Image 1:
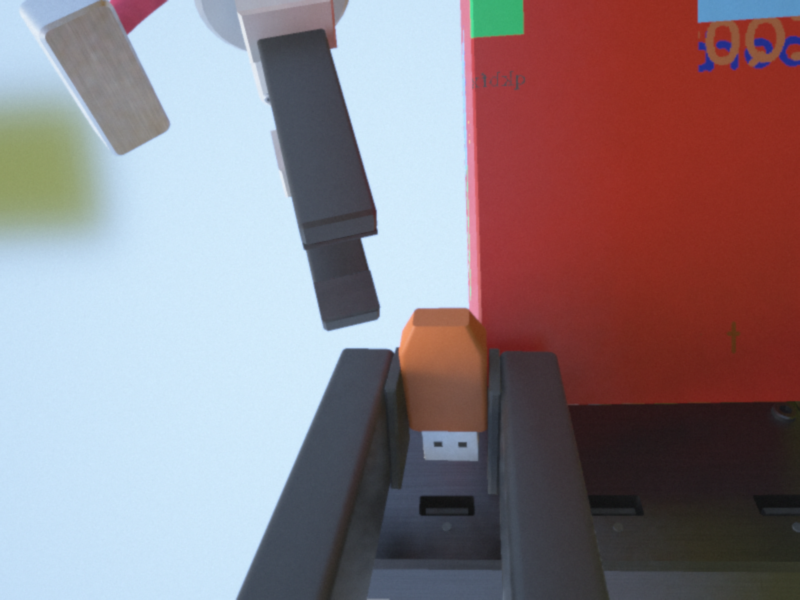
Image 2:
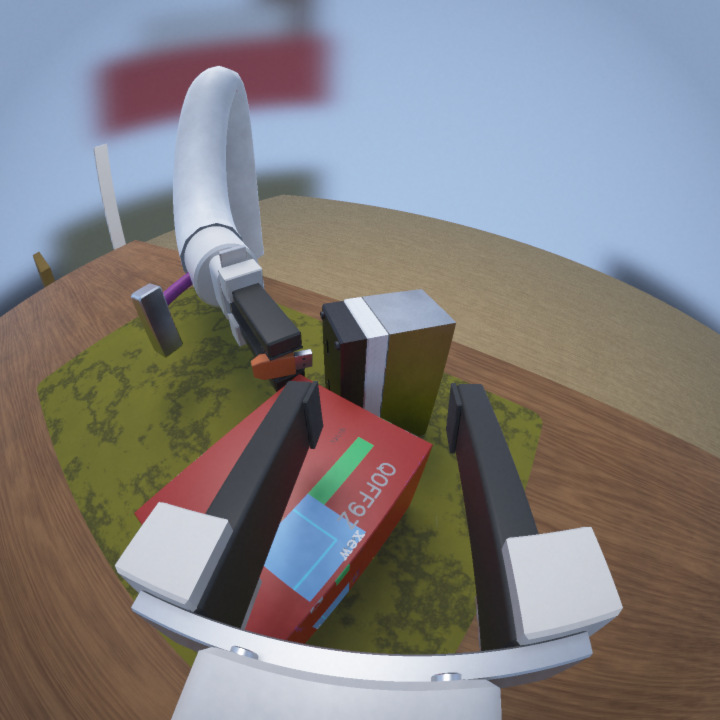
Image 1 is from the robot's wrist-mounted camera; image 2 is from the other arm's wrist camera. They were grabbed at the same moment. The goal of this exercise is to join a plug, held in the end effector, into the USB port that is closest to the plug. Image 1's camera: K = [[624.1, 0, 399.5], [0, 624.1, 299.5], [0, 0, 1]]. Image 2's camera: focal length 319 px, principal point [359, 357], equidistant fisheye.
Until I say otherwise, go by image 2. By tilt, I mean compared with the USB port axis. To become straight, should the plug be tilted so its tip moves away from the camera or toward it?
It should be tilted so its tip moves toward the camera.
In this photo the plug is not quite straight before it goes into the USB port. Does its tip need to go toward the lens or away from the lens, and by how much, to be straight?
Toward the lens, 2°
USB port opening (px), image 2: [327, 347]
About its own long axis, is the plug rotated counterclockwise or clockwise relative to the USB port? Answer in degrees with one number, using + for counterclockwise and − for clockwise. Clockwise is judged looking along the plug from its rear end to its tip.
-3
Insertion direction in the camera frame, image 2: [0.94, -0.19, 0.28]
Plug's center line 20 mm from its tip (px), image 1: [447, 390]
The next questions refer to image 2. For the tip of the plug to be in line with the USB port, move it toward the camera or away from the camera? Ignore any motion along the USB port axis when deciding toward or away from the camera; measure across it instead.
Away
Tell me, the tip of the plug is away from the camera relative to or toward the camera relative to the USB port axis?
Toward
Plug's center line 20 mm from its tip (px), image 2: [282, 363]
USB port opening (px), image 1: [446, 505]
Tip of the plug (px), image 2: [311, 357]
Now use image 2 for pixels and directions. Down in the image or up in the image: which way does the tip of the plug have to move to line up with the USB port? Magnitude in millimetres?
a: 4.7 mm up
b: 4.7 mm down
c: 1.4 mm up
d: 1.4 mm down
a
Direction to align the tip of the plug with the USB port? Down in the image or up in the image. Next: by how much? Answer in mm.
4.7 mm up
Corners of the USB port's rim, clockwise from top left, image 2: [326, 337], [328, 342], [329, 357], [326, 352]
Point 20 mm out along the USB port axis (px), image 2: [298, 353]
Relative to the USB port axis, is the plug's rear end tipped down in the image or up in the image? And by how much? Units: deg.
0°
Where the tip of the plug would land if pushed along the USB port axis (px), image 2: [329, 354]
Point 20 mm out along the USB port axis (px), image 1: [443, 452]
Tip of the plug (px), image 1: [452, 452]
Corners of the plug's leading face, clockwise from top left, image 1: [426, 444], [479, 445], [479, 461], [424, 460]
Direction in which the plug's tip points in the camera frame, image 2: [0.93, -0.18, 0.31]
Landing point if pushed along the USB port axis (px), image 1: [453, 485]
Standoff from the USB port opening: 12.5 mm
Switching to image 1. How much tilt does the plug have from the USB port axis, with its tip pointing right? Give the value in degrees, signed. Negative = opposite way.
+1
